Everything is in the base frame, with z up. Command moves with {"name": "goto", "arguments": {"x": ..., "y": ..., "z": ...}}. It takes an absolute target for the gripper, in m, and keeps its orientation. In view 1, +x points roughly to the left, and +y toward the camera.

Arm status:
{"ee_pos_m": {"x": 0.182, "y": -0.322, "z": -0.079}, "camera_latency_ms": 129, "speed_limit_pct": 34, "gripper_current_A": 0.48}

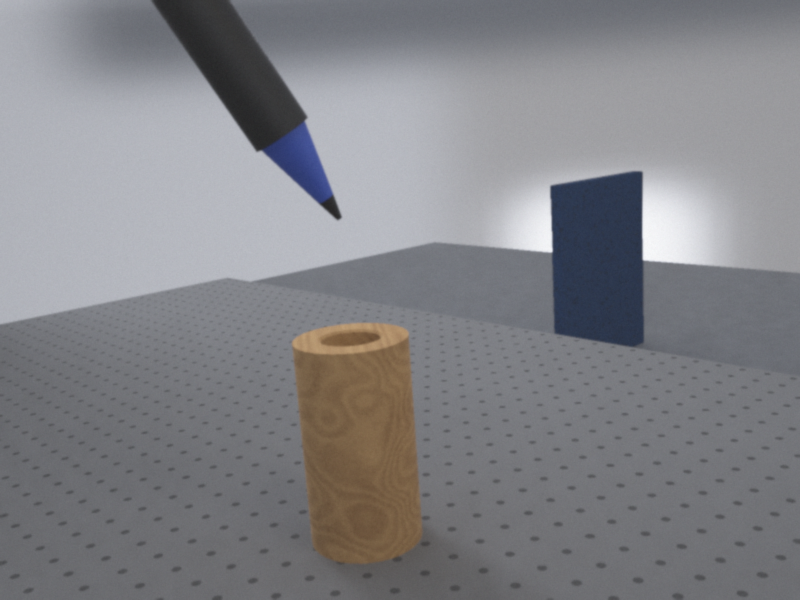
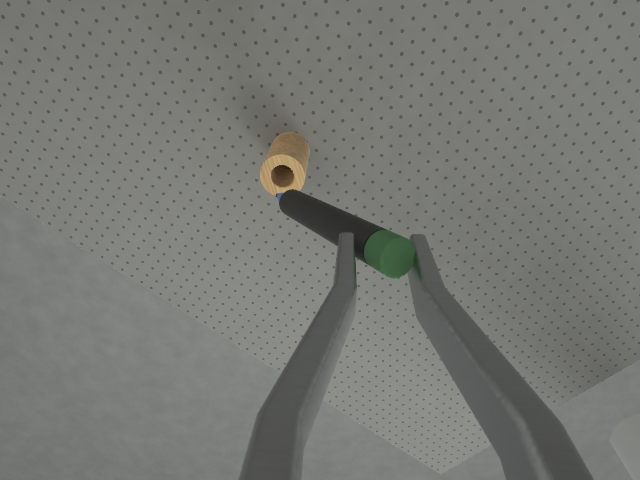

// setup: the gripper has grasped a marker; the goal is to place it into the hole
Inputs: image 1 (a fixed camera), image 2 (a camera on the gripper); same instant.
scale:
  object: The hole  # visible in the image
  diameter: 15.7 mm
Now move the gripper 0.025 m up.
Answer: {"name": "goto", "arguments": {"x": 0.182, "y": -0.322, "z": -0.054}}

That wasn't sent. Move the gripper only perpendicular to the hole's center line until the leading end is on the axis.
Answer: {"name": "goto", "arguments": {"x": 0.182, "y": -0.322, "z": -0.079}}

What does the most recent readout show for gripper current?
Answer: 0.48 A
